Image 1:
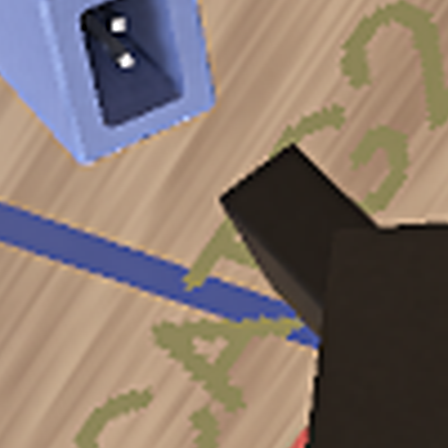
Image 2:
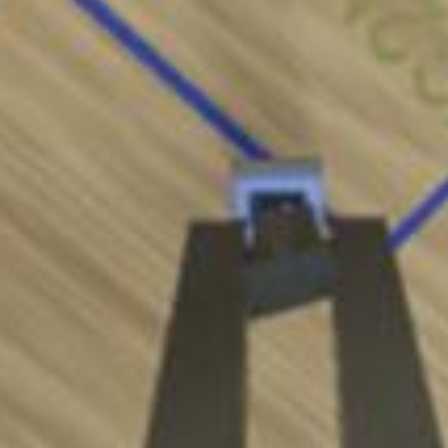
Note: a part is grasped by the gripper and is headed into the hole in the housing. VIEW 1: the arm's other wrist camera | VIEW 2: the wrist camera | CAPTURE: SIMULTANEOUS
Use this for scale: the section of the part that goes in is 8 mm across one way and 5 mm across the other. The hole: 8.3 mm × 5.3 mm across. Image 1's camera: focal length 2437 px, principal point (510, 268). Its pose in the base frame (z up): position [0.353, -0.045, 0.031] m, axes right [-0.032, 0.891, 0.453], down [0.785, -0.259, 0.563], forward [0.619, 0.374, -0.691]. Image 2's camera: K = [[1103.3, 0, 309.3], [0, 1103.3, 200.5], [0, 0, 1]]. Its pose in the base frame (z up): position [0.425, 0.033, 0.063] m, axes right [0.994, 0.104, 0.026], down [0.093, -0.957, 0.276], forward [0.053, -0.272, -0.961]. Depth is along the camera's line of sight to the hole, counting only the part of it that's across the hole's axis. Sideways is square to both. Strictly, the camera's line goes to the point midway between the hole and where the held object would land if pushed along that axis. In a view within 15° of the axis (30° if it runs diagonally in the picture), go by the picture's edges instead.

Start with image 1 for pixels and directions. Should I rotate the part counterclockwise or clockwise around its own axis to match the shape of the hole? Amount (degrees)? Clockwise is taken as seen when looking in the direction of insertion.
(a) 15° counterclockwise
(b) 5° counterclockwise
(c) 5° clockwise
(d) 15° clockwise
d
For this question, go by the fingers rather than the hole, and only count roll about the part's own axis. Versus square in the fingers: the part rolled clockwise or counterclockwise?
counterclockwise
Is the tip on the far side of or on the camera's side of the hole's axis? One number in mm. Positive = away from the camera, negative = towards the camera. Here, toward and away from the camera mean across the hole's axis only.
+1.4
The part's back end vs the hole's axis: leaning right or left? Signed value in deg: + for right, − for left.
0
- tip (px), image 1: (281, 214)
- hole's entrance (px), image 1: (133, 55)
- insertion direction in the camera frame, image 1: [-0.55, -0.52, 0.65]
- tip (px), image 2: (288, 229)
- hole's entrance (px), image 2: (277, 210)
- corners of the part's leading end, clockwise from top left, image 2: (250, 219), (313, 200), (325, 239), (262, 258)
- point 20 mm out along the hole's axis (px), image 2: (276, 239)
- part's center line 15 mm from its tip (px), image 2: (288, 256)
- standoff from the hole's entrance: 16.0 mm
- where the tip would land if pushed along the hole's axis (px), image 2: (287, 207)
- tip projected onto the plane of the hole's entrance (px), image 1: (143, 72)
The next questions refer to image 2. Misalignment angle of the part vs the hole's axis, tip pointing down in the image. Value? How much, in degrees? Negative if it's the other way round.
0
